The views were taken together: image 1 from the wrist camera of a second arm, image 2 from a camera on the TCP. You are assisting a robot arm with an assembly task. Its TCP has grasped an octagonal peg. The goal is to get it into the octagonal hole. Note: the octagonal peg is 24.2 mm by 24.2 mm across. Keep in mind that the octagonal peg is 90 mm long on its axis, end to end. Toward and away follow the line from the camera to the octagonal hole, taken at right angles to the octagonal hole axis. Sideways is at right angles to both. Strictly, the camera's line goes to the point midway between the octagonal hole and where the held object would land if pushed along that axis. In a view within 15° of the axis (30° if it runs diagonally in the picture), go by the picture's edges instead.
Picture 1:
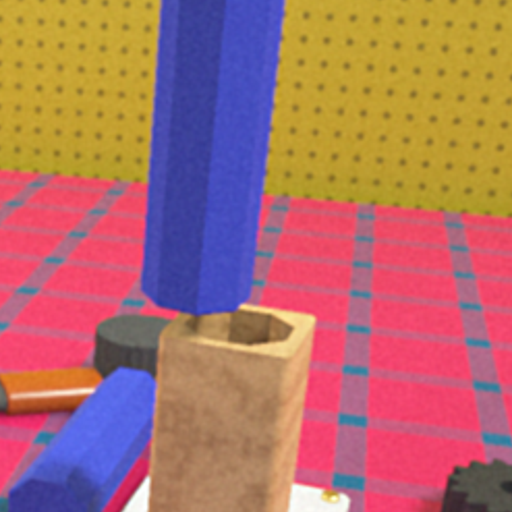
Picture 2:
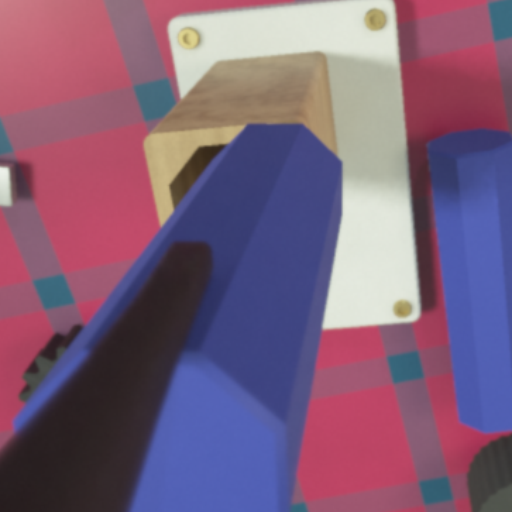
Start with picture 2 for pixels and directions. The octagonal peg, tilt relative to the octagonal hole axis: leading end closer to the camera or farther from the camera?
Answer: farther

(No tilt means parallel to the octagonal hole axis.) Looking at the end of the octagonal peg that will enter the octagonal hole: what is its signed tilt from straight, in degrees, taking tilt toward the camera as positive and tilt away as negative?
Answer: -2°

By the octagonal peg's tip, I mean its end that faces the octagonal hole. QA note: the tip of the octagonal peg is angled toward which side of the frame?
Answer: Right

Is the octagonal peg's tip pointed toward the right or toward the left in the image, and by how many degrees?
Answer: Toward the right, 2°

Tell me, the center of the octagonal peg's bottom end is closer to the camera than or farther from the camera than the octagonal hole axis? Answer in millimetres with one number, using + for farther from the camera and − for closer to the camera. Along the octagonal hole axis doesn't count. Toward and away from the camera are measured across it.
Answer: -9.7

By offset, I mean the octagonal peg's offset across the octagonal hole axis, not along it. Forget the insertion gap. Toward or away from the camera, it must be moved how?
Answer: Away from the camera
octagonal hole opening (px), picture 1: (239, 325)
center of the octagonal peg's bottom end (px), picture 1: (195, 296)
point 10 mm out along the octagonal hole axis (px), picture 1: (243, 286)
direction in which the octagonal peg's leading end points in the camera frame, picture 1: [-0.03, 0.89, 0.45]
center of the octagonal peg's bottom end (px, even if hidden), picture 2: (278, 185)
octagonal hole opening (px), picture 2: (235, 204)
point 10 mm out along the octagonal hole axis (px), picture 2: (227, 222)
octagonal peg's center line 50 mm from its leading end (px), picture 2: (231, 293)
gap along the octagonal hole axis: 7.4 mm
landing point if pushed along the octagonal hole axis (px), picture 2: (282, 173)
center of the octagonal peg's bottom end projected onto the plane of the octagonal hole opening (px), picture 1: (192, 326)

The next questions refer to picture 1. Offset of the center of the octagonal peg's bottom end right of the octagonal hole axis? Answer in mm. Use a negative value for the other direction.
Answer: -11.2

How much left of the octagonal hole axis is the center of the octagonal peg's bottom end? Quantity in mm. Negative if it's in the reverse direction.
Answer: 11.2
